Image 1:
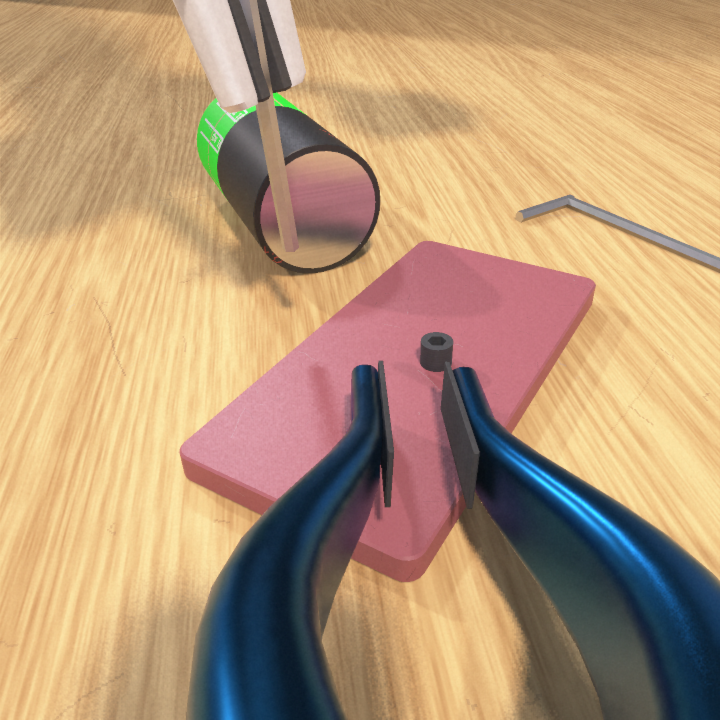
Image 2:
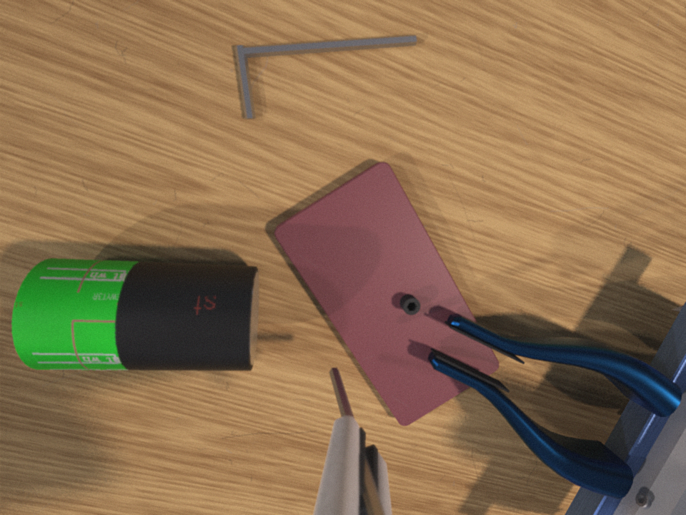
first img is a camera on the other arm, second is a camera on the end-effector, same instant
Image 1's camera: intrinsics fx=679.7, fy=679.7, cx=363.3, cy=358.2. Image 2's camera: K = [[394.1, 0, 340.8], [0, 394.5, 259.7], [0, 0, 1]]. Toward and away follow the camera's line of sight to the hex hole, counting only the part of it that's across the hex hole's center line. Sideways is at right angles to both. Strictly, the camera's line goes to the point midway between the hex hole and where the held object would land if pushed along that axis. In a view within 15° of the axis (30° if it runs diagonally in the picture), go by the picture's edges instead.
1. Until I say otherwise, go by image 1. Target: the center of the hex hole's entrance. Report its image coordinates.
x=437, y=340
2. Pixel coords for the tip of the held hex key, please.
x=291, y=248
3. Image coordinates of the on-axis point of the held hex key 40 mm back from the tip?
x=253, y=40
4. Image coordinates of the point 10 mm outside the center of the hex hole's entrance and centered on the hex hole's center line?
x=439, y=295
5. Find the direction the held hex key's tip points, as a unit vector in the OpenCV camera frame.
[0.08, 0.74, 0.67]
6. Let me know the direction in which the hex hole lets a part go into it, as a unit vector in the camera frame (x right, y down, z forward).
[0.02, 0.81, 0.58]
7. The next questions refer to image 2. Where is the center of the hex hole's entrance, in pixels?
x=411, y=306
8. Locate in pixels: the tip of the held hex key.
x=334, y=371
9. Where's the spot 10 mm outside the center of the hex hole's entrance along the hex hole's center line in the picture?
x=420, y=316
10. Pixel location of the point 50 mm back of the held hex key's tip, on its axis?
x=375, y=509
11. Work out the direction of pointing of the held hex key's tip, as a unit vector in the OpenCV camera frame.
[-0.19, -0.31, 0.93]
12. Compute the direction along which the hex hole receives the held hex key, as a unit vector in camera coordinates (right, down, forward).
[-0.12, -0.20, 0.97]
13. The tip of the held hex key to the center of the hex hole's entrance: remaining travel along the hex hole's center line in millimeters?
11 mm
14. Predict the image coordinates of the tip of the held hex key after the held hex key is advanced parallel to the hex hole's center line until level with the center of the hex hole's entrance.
x=330, y=356
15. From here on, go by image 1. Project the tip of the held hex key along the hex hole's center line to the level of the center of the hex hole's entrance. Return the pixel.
x=295, y=296
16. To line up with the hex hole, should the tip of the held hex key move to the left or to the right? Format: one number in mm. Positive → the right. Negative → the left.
28
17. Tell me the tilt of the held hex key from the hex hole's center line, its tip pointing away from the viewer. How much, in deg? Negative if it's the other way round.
6
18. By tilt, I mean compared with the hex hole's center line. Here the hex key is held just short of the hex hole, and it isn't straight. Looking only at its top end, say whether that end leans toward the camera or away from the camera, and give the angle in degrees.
Toward the camera, 6°
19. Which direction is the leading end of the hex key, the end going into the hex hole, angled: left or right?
right
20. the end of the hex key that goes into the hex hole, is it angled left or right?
right
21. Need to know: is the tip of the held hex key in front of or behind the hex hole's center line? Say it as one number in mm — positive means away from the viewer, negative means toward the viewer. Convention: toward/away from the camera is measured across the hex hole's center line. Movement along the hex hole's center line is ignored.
18
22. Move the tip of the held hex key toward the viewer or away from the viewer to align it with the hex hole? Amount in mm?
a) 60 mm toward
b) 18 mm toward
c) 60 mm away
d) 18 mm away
b
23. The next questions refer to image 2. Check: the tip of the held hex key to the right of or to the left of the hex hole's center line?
Left
